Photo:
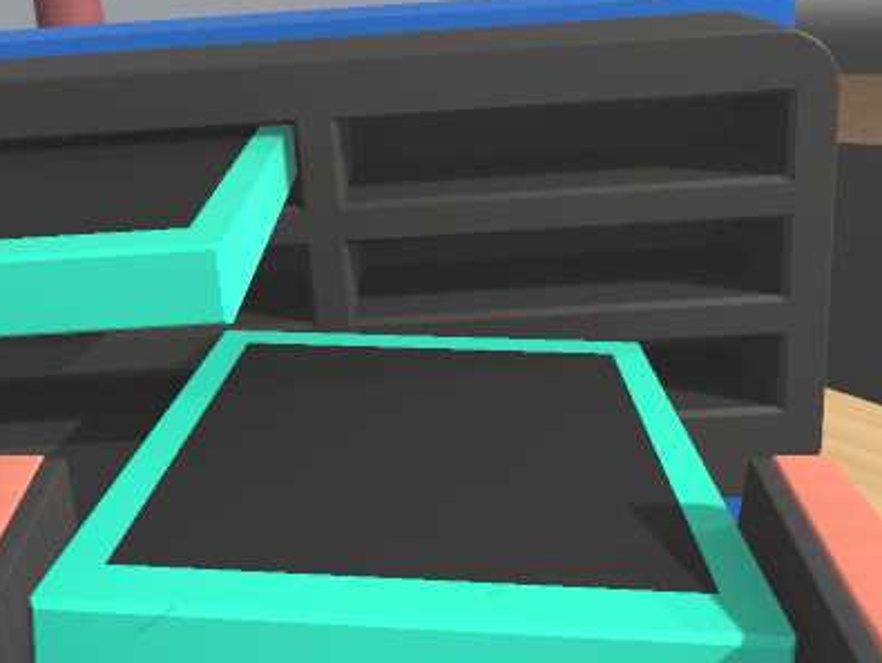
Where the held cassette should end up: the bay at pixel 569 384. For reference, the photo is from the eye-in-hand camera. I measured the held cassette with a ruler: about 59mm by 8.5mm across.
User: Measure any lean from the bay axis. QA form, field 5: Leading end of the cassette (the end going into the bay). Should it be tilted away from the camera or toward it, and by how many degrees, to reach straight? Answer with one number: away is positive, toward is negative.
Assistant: -7°
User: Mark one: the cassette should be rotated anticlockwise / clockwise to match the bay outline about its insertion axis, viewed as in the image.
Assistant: anticlockwise
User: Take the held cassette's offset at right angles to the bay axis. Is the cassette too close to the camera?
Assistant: Yes.
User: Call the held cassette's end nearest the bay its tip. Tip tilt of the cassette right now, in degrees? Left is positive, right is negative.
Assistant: -2°
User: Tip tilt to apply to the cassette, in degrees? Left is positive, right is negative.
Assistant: +2°
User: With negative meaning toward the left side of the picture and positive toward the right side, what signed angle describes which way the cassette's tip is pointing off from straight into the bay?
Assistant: +2°
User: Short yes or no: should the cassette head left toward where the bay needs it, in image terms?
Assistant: No
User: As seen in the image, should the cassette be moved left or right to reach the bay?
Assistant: Right
